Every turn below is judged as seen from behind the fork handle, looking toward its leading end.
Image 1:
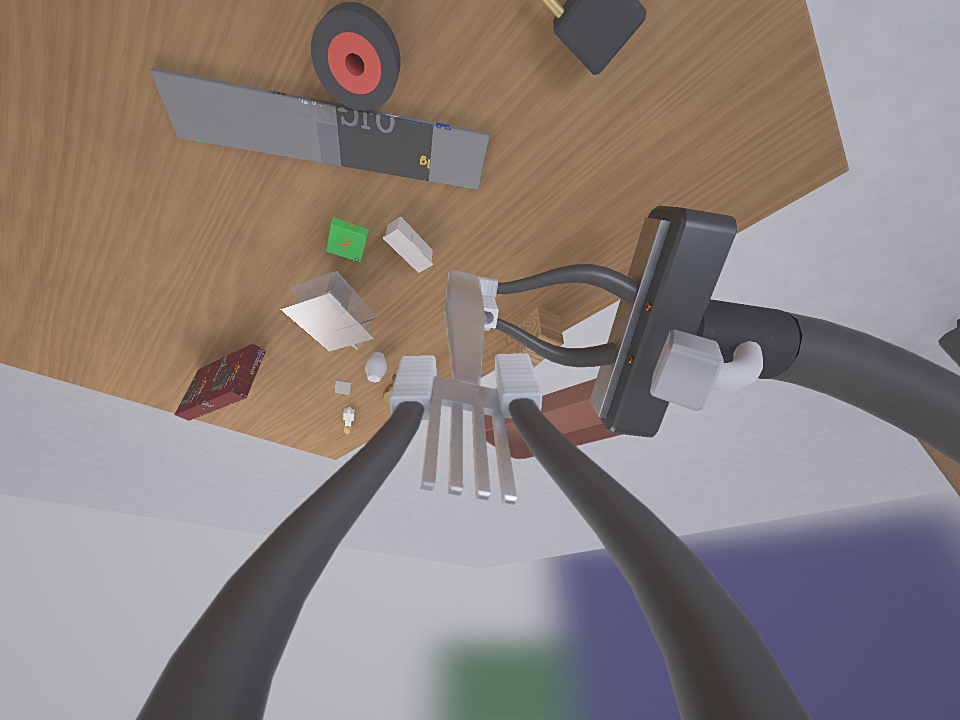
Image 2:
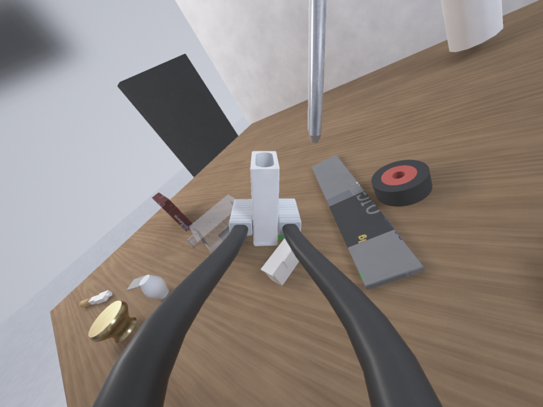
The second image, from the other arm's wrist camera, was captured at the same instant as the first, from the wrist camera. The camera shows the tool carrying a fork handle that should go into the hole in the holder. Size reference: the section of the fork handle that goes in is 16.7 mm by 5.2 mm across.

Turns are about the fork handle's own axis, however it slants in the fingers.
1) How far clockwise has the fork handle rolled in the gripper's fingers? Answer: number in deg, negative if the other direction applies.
16
